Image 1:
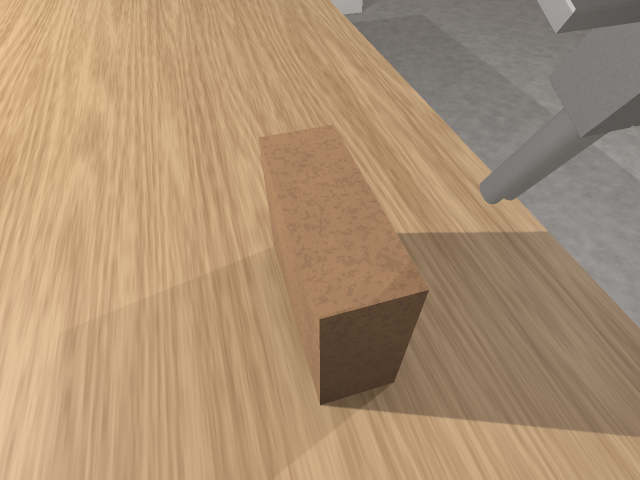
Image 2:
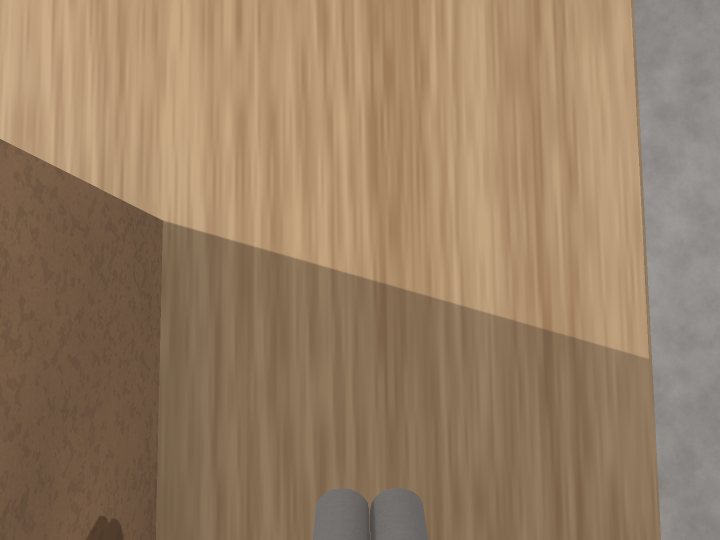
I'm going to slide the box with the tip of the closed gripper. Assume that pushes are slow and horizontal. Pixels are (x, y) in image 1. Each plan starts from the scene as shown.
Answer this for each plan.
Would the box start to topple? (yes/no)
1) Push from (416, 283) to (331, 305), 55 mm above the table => no
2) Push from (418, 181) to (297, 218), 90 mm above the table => yes
